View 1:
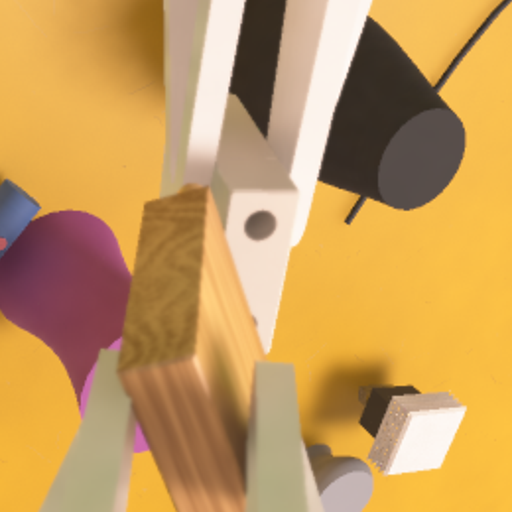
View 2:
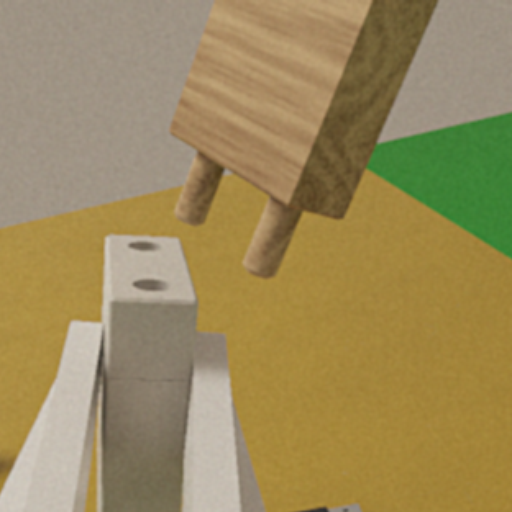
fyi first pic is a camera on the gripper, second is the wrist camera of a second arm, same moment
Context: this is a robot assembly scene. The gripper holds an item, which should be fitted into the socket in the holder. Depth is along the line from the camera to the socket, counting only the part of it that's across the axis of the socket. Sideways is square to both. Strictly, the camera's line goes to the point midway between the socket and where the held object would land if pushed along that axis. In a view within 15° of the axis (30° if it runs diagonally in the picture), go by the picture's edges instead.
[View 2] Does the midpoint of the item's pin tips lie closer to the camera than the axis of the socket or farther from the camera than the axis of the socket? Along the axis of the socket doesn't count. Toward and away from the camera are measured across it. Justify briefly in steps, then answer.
View 2: tip at (221, 246), socket at (148, 264)
View 1: tip at (211, 250), socket at (250, 277)
Let g be the gap along the axis, d the offset away from view 2's camera, and s the offset to the right in view 2
s ≈ 9.3 mm
In view 2 it looks 2.8 mm out along the axis: 0.96 g + 0.29 d - 0.01 s = 2.8
In view 1 it looks -3.0 mm across the axis (right is positive): -0.64 d - 0.77 s = -3.0
Solving: g = 5.0 mm, d = -6.5 mm
Answer: closer
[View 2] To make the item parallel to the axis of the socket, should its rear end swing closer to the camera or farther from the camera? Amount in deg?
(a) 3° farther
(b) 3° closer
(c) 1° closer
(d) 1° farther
b
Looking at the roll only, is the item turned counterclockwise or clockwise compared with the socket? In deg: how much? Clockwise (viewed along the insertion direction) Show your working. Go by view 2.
Across its tip, its midline runs from (208, 243) to (233, 249)
Matched to the socket, that would run from (206, 241) to (236, 251)
So it's rolled about 25° counterclockwise
Answer: counterclockwise, 25°
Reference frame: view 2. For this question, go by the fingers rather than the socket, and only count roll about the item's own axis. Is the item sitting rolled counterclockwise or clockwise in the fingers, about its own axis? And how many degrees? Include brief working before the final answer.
Across its tip, its midline runs from (208, 243) to (233, 249)
Square in the fingers, that would run from (206, 241) to (235, 251)
So it's rolled about 21° counterclockwise
Answer: counterclockwise, 21°
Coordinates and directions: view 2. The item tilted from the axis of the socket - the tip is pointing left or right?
left
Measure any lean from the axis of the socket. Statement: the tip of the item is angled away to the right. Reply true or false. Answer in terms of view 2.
false
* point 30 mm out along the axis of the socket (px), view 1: (313, 394)
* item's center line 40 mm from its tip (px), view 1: (200, 420)
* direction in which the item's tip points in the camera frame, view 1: [0.02, -0.62, 0.78]
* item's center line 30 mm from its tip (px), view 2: (314, 8)
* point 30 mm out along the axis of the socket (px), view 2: (162, 29)
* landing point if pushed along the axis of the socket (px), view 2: (217, 284)
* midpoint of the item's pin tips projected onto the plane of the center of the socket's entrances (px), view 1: (202, 232)
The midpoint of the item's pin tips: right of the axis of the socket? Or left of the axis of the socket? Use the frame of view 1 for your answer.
left
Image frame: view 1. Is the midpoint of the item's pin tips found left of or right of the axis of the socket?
left
